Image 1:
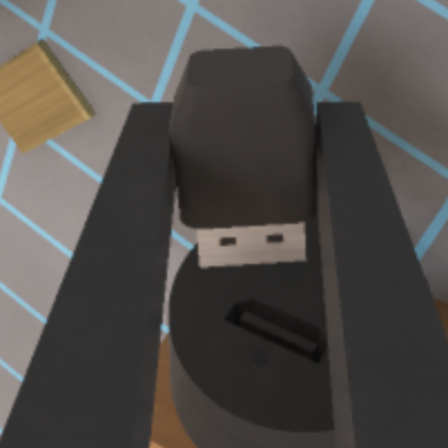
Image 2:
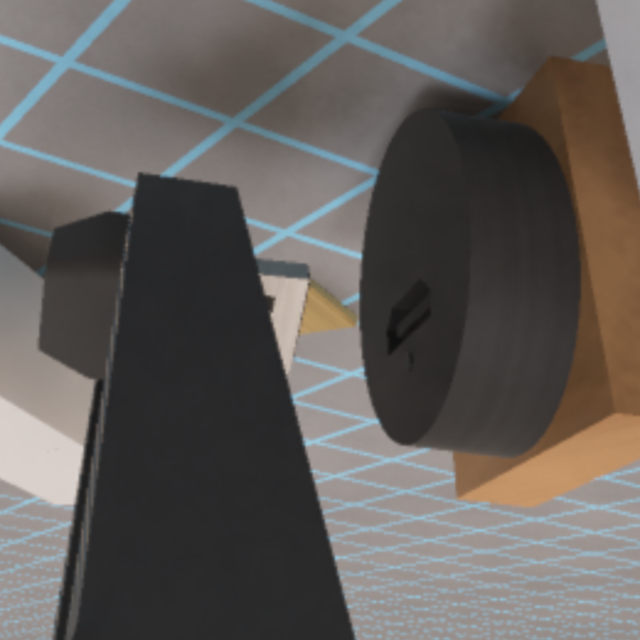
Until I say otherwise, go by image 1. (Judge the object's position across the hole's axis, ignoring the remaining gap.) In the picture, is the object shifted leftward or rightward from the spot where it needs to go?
It's shifted leftward.

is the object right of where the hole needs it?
no

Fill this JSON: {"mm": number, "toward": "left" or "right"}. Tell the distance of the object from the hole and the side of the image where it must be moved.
{"mm": 3.7, "toward": "right"}

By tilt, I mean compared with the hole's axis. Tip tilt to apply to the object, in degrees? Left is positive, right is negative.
+4°

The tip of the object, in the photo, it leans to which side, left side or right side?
right

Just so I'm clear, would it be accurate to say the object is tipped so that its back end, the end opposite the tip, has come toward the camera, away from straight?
No

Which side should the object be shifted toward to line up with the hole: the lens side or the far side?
the lens side

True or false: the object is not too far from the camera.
False

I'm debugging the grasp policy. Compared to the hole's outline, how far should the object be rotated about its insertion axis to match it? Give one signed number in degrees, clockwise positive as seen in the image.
28°

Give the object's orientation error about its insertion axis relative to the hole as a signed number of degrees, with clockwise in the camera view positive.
-28°

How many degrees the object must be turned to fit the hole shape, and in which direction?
28° clockwise
